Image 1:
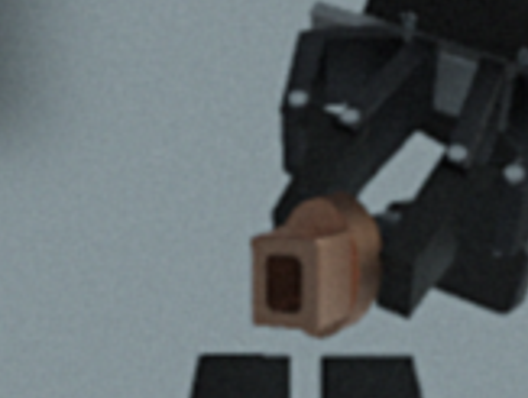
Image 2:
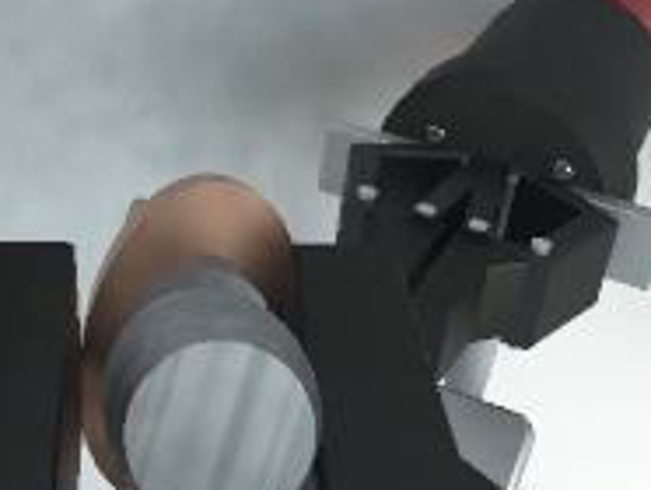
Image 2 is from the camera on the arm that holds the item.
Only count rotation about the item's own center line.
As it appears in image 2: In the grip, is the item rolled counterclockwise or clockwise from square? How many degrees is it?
clockwise, 17°
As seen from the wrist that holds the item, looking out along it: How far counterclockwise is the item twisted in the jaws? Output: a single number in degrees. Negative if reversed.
-17
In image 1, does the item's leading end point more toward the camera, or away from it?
toward
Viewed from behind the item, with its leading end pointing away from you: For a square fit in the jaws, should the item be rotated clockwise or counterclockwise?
counterclockwise
